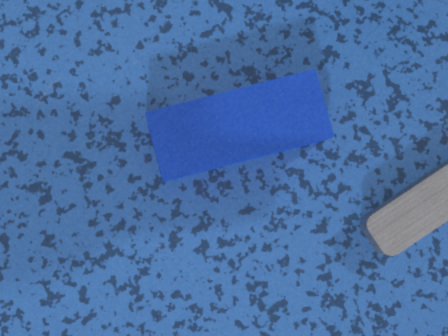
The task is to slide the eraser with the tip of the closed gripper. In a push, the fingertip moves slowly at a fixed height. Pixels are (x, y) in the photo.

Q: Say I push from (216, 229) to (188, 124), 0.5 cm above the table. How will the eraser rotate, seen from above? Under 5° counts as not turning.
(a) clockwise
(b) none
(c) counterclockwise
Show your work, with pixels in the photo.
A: In the photo, it goes mostly up.
The center of mass is at (237, 126).
The push's line passes left of the center of mass.
Pushing up, left of the center of mass, turns it clockwise.
Answer: a
